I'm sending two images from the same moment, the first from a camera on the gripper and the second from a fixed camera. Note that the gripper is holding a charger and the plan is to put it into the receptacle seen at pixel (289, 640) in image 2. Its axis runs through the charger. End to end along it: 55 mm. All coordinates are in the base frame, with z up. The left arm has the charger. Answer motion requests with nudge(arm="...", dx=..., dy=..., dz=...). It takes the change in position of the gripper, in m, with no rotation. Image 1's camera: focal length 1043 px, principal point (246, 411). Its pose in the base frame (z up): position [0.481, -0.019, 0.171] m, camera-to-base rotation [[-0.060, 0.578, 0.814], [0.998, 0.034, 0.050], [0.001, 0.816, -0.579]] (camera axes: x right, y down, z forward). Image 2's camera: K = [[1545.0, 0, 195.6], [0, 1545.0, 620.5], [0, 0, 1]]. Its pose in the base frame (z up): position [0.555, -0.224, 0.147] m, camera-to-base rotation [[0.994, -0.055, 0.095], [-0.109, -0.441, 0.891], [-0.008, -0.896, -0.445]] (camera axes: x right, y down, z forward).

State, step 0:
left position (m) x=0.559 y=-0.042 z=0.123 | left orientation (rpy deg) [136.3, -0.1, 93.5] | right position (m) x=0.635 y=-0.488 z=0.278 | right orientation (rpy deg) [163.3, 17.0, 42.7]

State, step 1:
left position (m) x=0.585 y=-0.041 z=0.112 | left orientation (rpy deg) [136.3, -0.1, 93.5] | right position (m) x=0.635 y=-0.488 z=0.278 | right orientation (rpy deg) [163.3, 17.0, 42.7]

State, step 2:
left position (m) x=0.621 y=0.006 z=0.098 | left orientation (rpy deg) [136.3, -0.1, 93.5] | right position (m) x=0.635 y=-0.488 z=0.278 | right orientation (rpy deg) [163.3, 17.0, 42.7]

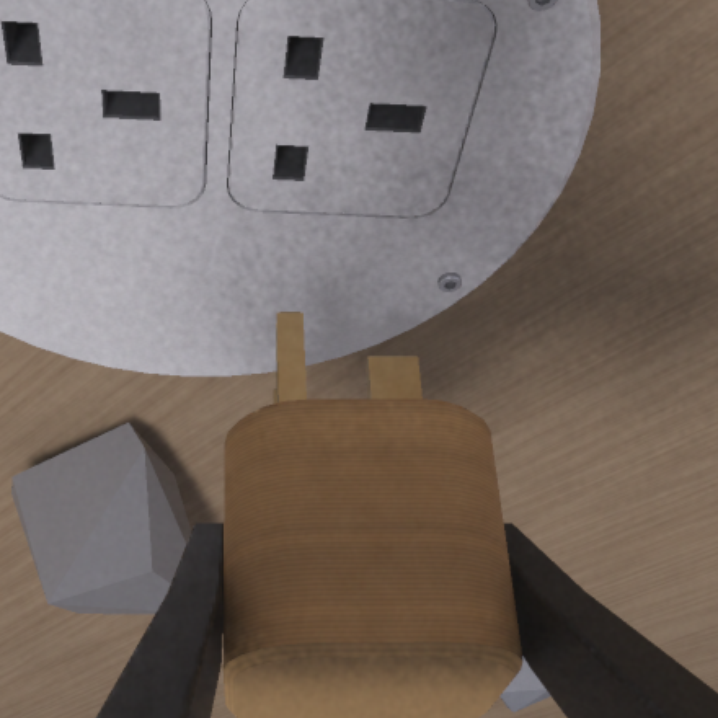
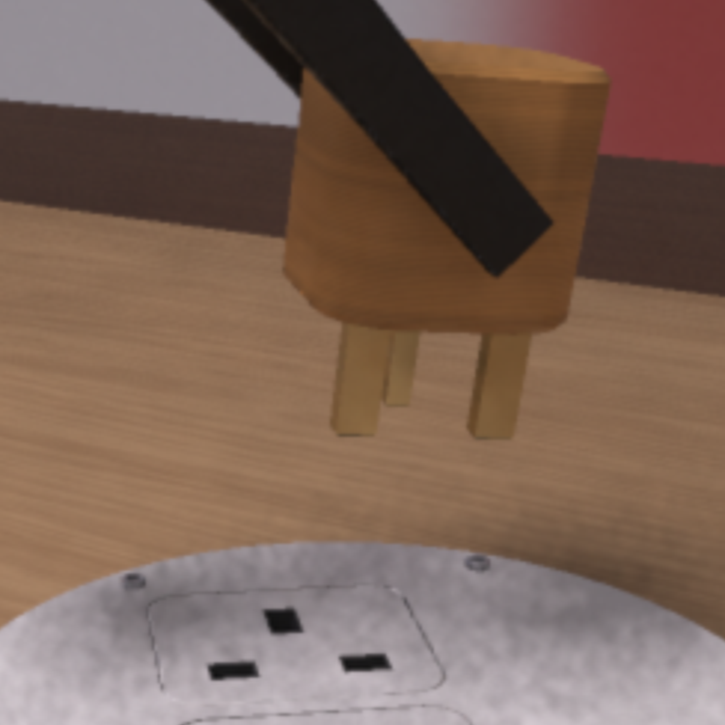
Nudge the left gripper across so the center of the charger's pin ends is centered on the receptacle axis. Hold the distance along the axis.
nudge(arm="left", dx=-0.017, dy=0.001, dz=0.000)
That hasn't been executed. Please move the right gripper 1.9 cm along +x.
nudge(arm="right", dx=0.019, dy=0.000, dz=0.000)
